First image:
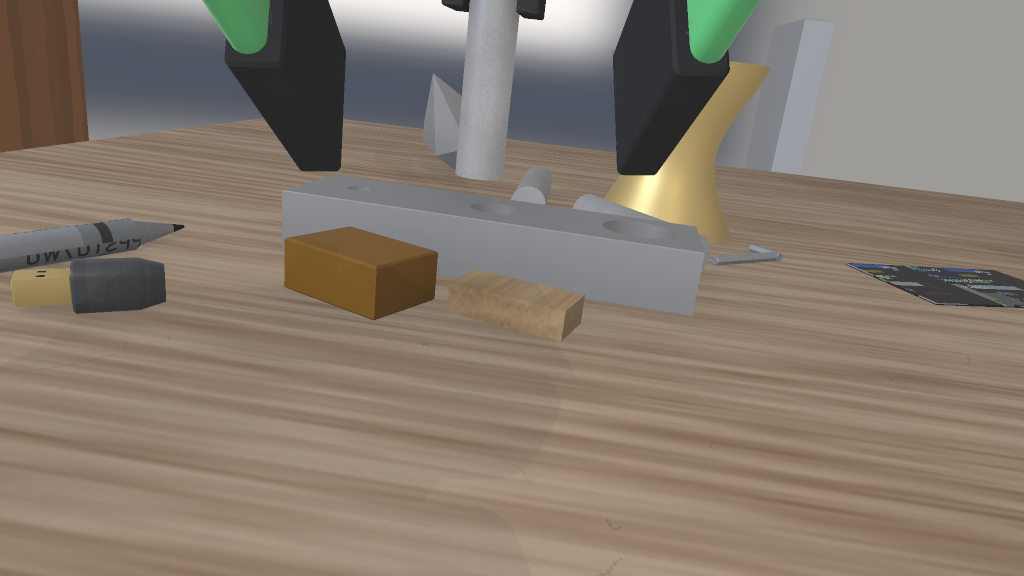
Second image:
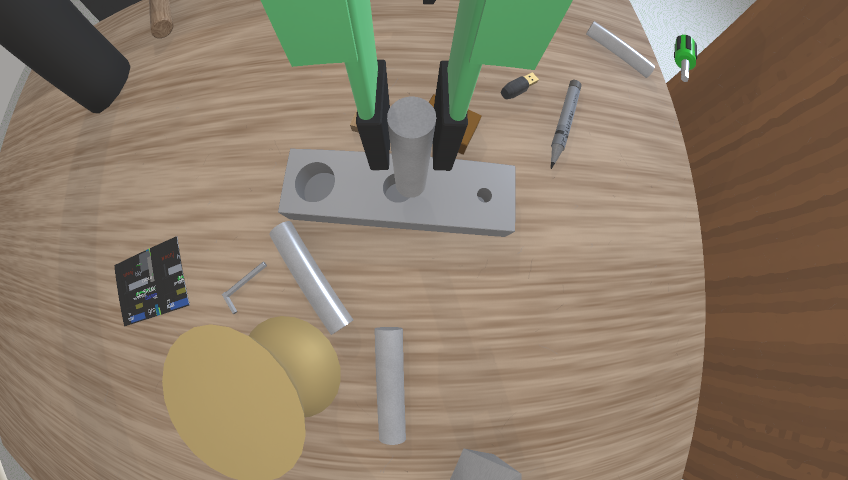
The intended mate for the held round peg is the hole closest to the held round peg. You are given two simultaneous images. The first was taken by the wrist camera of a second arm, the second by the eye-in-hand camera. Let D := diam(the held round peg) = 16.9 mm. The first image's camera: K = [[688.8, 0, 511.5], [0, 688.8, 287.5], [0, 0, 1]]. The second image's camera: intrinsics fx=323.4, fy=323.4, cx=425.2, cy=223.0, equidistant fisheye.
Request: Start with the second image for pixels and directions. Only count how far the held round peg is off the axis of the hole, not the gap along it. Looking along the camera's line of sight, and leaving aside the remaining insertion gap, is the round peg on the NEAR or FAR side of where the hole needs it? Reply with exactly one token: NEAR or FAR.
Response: NEAR
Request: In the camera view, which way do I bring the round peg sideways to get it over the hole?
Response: To the left
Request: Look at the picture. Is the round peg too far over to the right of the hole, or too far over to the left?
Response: right
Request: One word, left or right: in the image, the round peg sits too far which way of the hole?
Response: right
